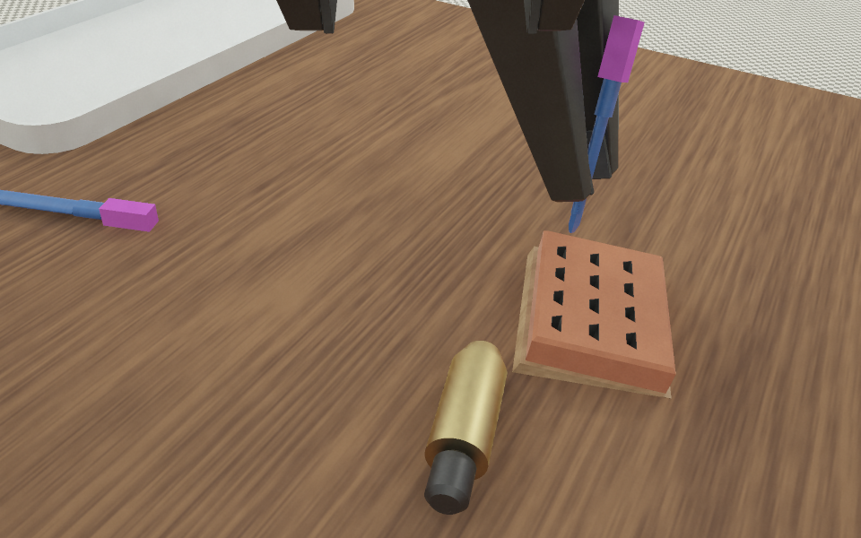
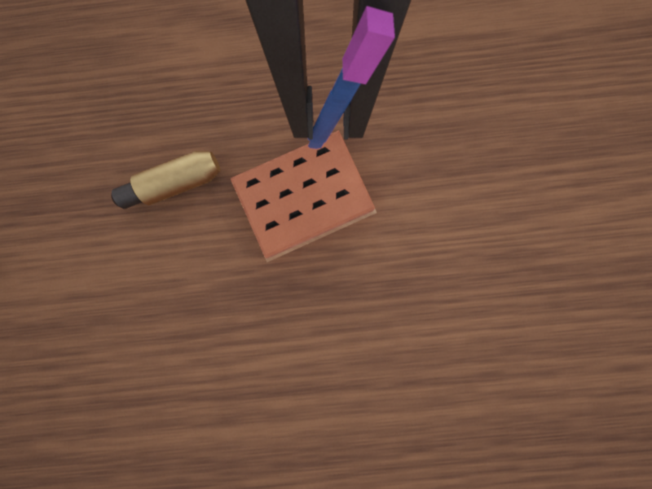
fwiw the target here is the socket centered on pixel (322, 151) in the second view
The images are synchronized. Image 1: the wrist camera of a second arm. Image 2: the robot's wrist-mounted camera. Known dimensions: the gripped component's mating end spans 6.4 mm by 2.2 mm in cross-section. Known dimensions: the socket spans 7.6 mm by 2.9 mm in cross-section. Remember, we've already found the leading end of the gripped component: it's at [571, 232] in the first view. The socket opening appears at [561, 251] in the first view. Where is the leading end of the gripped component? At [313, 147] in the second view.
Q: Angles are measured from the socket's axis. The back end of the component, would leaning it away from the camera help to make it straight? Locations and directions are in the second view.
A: No
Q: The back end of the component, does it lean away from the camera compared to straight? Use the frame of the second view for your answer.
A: Yes
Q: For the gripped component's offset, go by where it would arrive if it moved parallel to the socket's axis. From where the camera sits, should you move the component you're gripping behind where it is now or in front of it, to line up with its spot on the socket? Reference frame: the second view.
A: Behind
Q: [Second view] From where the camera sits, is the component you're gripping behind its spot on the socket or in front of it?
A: In front
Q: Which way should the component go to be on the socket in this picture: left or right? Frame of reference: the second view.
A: right
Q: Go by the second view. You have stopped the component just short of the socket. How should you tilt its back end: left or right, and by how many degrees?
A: Left, 18°
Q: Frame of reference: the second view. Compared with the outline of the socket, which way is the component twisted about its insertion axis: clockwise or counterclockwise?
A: It's twisted clockwise.
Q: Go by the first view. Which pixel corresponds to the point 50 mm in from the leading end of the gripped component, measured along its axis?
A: [611, 83]
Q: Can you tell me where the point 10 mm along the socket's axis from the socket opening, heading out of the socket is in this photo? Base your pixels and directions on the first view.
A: [568, 228]
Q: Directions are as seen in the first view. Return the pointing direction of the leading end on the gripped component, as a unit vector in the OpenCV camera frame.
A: [-0.19, 0.93, 0.33]
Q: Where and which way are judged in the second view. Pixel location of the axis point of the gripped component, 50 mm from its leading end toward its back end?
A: [352, 73]
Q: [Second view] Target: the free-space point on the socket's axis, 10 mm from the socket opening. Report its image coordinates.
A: [321, 144]
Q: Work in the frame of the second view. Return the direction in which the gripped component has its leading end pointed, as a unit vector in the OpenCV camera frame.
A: [-0.30, 0.20, 0.93]
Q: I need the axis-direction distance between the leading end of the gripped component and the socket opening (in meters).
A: 0.0120 m
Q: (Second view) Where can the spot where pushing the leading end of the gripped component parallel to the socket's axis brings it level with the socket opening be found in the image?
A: [314, 156]
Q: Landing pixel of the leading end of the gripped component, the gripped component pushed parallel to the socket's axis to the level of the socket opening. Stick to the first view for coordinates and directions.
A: [562, 259]
